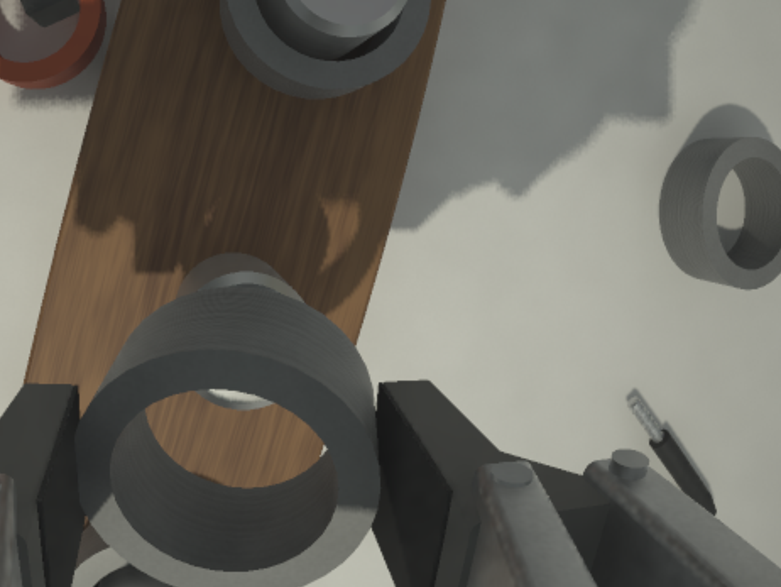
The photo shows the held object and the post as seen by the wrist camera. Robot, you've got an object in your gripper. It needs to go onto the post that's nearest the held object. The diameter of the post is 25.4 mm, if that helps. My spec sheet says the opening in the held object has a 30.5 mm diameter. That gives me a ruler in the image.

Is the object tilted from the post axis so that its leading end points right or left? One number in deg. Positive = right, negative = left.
15

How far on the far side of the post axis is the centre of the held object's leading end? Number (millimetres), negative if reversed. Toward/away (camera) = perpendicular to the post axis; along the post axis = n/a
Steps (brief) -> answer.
Leading end at (240, 409), post at (246, 344)
Gap along the axis ≈ 17.1 mm
Pushed straight on, it lands at (232, 379)
Its miss has a component of 29.0 px farther from the camera
Scale that way ≈ 5.45 px/mm
Offset = 29.0 / 5.45 = 5.3 mm
Final answer: 5.3

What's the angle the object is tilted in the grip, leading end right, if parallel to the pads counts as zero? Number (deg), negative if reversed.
11

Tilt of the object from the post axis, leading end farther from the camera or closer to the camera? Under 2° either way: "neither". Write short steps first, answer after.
Leading end at (240, 409)
20 mm back along its center line: (222, 487)
If it were straight, that would be at (252, 457)
The difference has a component of 21.8 px farther from the camera
At about 6.93 px/mm, that's 21.8 / 6.93 = 3.1 mm
Its rear end leans asin(3.1 / 20) = 9° that way, so its leading end points closer to the camera
Final answer: Closer

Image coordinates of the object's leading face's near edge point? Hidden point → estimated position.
(195, 291)

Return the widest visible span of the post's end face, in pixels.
123 px

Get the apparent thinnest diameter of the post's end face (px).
118 px

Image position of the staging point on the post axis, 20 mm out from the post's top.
(258, 375)

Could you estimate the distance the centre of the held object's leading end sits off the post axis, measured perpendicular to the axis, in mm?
6.8 mm
